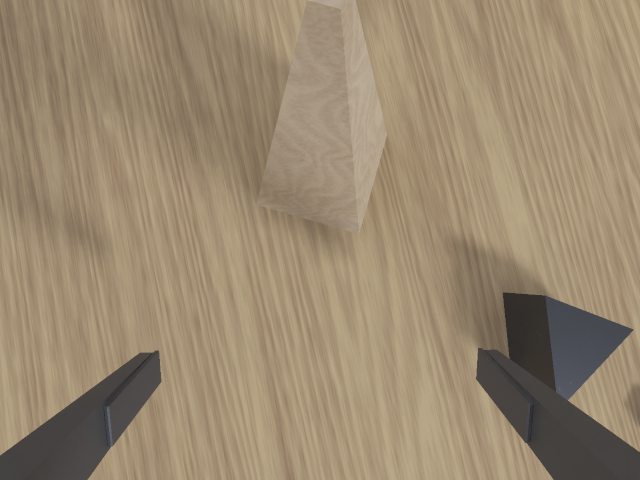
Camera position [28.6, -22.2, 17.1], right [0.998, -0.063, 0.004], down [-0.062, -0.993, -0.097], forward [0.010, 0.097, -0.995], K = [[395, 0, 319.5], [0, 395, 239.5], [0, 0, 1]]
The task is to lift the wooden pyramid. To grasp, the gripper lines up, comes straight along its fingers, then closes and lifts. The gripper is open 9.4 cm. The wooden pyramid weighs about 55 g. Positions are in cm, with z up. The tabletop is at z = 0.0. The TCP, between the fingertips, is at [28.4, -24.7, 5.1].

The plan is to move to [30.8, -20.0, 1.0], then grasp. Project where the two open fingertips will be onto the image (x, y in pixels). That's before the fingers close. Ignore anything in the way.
[254, 223] and [482, 222]

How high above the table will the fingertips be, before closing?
1.0 cm

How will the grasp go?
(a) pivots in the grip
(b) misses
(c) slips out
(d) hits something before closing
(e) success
c

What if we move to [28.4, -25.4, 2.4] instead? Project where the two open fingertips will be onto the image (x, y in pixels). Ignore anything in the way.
[190, 368] and [449, 366]

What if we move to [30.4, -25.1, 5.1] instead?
[228, 374] and [544, 372]

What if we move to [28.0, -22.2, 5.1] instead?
[144, 280] and [453, 278]

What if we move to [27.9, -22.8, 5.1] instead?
[141, 301] and [452, 299]

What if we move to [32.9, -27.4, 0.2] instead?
[316, 399] and [542, 397]
